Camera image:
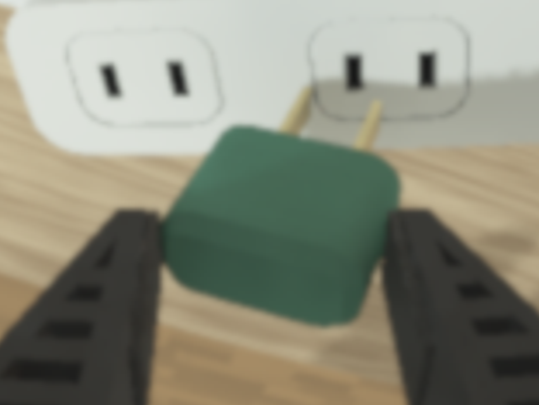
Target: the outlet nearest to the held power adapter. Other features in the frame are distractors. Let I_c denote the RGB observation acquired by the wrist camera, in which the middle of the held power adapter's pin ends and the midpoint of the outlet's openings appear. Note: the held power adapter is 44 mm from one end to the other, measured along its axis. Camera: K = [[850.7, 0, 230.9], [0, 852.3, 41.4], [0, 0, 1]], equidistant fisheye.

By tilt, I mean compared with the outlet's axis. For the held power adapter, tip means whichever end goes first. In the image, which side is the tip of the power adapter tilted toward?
Right

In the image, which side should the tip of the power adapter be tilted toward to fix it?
Left

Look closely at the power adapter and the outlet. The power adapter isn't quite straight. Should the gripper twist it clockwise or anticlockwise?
anticlockwise
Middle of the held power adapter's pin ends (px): (342, 107)
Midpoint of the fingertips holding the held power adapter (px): (272, 245)
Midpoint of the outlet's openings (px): (390, 71)
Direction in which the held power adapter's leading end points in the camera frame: [0.38, -0.48, 0.79]
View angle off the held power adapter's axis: 37°
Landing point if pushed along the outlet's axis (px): (342, 100)

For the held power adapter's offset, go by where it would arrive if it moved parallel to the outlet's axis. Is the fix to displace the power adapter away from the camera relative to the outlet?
No

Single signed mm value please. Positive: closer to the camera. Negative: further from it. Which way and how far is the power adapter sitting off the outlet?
-6
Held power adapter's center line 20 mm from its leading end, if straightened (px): (338, 189)

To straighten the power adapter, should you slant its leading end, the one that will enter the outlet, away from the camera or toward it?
toward

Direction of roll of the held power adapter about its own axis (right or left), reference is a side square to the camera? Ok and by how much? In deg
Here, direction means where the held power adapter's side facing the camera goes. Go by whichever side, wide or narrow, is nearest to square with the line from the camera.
Left, 18°
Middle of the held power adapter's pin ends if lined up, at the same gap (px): (390, 79)
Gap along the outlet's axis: 2 mm
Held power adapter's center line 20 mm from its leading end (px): (307, 176)
